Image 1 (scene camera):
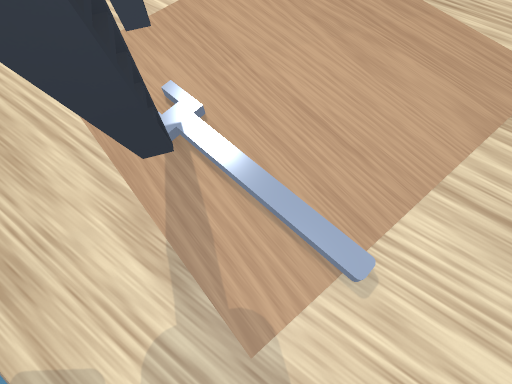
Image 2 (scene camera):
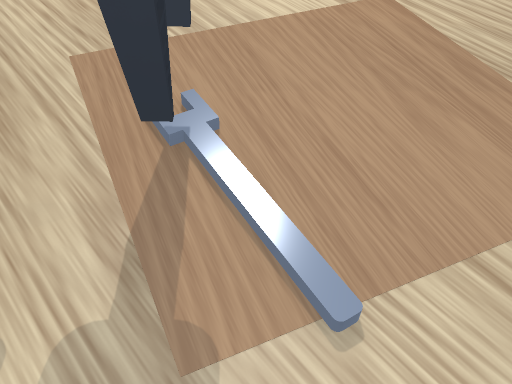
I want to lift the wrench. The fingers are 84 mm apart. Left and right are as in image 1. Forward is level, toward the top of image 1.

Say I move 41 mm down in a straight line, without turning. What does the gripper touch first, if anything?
Nothing
